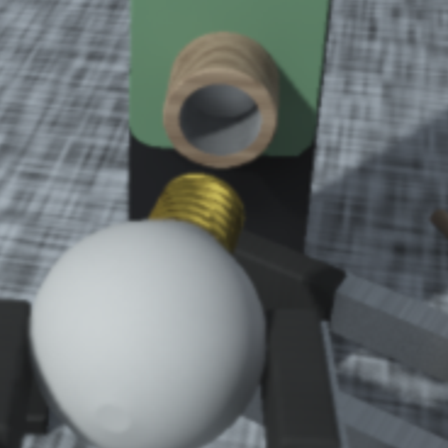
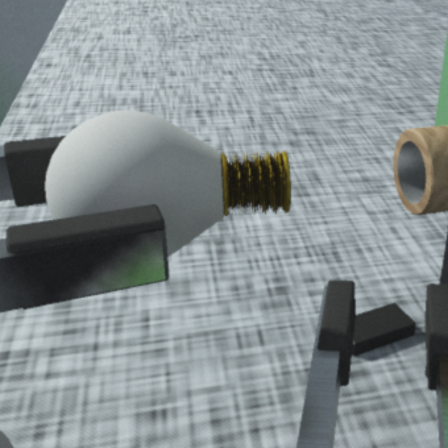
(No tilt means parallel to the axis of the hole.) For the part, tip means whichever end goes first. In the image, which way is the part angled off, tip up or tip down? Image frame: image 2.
Tip down

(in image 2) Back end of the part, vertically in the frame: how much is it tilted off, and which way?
4°, up

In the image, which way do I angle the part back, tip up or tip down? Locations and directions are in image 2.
Tip up

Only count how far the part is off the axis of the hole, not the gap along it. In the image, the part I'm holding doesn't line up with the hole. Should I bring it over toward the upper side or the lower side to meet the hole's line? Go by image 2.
lower

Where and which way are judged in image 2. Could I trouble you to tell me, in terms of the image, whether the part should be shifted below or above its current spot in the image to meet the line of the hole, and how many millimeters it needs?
Below, 1.0 mm

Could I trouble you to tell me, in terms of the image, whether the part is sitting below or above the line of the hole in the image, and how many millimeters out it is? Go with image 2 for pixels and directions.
Above, 1.0 mm

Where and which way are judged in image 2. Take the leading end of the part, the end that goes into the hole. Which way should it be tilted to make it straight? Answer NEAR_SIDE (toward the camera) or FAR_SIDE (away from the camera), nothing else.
FAR_SIDE

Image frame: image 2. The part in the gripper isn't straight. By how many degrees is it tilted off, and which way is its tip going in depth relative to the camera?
9°, tip toward the camera

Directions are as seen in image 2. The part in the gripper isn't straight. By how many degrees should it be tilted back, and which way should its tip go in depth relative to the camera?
9°, tip away from the camera
